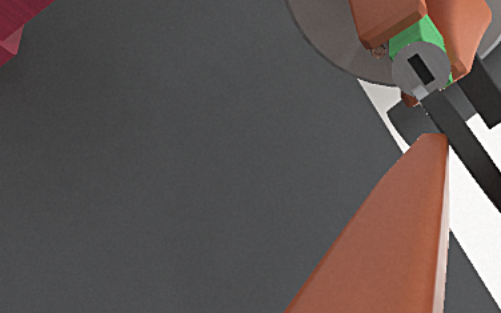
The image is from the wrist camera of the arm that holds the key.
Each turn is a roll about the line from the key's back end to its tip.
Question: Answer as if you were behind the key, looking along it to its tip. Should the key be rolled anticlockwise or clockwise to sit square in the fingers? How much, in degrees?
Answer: Clockwise, 32.7 degrees

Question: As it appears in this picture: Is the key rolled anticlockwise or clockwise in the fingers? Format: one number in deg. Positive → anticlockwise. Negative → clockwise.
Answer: +32.7
